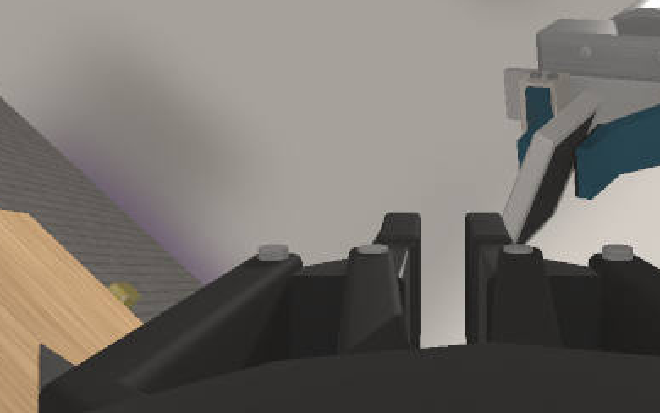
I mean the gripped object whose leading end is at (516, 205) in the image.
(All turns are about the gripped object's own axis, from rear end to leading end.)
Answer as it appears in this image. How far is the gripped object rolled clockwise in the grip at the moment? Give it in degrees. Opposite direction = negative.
24.6
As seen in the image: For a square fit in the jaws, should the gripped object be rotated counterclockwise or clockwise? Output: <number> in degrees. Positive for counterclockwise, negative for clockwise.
24.6
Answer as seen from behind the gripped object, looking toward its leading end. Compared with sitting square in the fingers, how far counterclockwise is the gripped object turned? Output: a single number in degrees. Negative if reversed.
24.6
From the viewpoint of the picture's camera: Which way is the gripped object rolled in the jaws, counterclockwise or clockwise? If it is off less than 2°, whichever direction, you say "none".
clockwise
